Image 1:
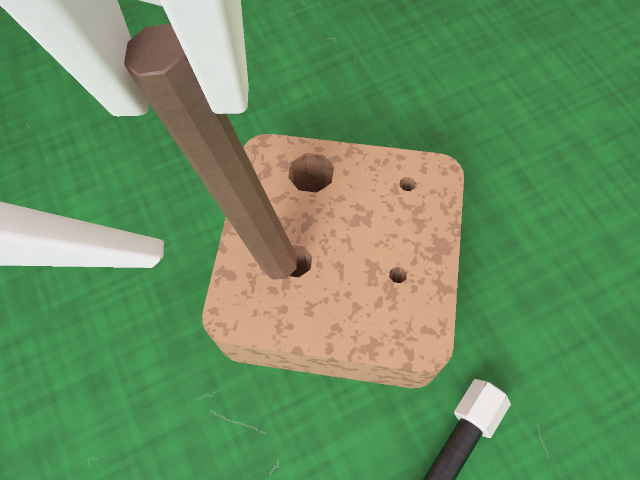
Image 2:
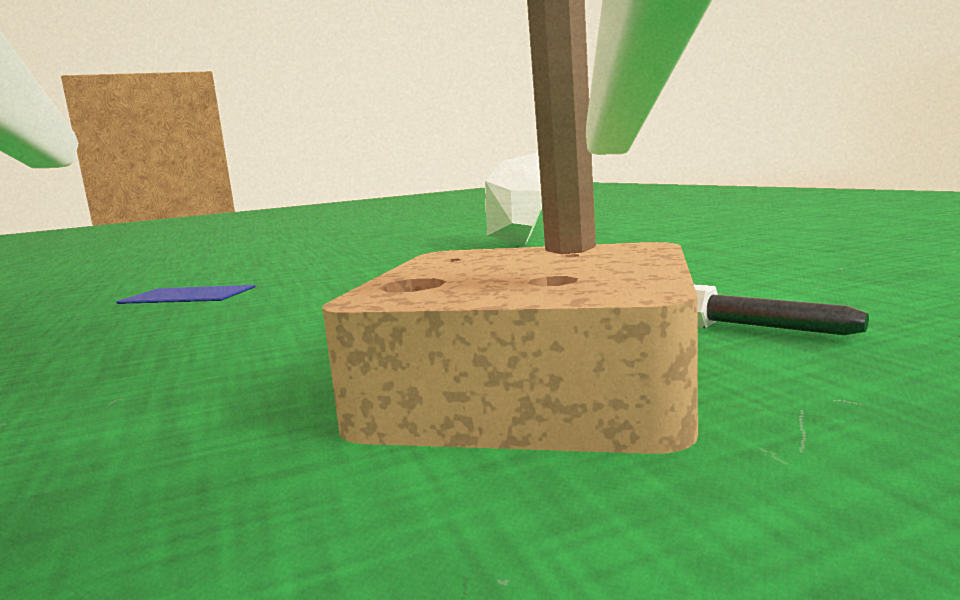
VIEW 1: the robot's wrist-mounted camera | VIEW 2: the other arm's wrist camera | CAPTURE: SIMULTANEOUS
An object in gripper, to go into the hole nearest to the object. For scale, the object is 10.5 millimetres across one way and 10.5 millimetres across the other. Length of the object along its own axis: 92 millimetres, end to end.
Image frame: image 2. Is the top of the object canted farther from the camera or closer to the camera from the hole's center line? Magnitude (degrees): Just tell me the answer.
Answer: 8° closer
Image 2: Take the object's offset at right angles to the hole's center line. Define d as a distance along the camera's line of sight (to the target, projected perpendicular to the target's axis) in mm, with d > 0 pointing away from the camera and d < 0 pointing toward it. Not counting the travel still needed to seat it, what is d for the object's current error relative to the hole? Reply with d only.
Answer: -3.9
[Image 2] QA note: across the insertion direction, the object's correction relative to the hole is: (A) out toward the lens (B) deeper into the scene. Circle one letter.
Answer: B
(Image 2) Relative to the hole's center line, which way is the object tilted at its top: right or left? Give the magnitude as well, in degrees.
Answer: 1° left
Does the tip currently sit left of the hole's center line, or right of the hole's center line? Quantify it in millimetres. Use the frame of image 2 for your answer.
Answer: 4.0 mm right
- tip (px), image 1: (279, 263)
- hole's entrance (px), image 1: (294, 260)
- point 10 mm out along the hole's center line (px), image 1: (292, 248)
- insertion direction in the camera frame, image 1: [0.03, 0.40, 0.91]
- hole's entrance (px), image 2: (553, 280)
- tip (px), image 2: (569, 247)
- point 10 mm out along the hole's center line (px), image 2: (550, 236)
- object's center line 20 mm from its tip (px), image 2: (564, 151)
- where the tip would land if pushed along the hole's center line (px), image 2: (571, 283)
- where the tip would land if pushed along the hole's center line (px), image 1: (282, 272)
